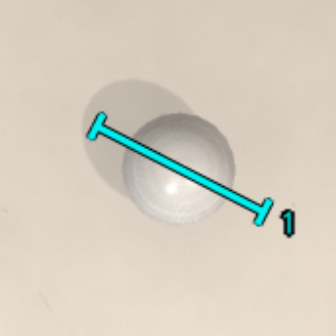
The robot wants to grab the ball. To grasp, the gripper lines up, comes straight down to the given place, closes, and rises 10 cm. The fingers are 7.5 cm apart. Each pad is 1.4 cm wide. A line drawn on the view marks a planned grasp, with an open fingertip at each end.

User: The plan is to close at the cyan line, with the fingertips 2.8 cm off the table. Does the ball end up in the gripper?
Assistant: Yes
